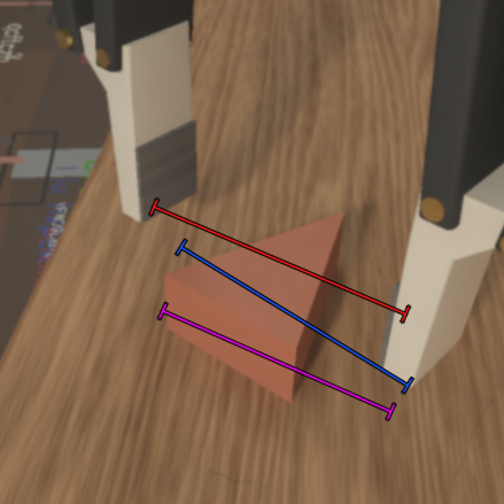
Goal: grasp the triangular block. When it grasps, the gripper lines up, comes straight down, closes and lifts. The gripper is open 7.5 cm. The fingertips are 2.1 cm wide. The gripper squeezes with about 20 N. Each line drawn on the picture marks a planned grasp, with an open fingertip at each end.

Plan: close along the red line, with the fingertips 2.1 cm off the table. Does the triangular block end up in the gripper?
No
